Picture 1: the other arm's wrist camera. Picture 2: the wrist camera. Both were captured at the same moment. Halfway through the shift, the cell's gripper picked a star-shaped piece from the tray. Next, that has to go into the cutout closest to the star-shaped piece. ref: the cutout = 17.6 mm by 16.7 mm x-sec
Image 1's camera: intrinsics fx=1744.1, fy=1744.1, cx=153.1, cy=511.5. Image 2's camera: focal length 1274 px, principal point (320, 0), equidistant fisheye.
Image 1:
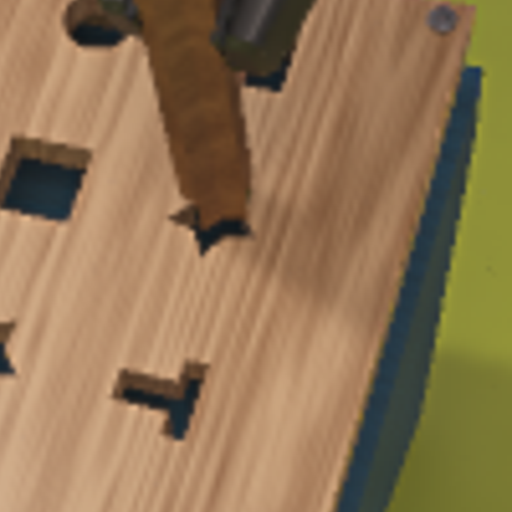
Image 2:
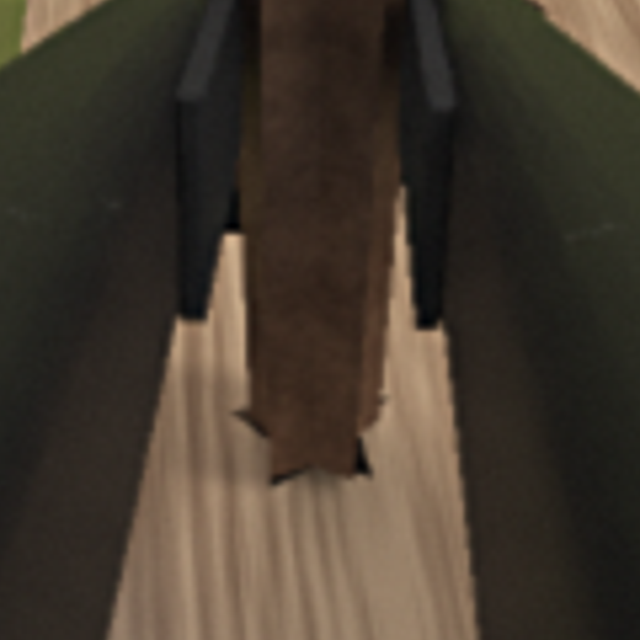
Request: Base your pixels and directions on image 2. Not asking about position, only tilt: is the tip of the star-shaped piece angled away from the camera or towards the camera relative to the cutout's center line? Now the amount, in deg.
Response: 1° towards

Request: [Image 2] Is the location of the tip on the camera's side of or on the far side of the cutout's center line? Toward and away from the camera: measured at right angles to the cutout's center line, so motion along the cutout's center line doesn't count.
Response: camera's side

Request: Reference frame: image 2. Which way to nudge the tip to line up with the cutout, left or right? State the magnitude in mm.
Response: 0 mm

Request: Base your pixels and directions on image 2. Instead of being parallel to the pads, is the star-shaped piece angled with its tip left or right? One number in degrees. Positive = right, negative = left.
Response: 0

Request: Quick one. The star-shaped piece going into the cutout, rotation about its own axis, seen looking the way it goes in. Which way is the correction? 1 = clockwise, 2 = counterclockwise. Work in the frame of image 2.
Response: 2

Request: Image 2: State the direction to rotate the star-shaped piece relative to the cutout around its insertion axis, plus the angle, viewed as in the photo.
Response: counterclockwise, 8°
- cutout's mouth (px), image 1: (215, 215)
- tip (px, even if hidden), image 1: (219, 199)
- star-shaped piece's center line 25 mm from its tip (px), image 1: (205, 123)
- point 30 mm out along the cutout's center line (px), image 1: (201, 122)
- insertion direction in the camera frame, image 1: [0.11, 0.36, 0.92]
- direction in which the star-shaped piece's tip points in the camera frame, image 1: [0.14, 0.35, 0.93]
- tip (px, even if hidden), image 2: (313, 437)
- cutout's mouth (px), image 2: (313, 425)
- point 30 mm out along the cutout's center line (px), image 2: (310, 240)
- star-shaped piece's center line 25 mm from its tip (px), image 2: (317, 281)
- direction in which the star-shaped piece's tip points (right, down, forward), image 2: [-0.02, 0.82, 0.58]
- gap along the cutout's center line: 2 mm
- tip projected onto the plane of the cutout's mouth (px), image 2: (313, 445)
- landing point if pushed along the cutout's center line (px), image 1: (220, 203)
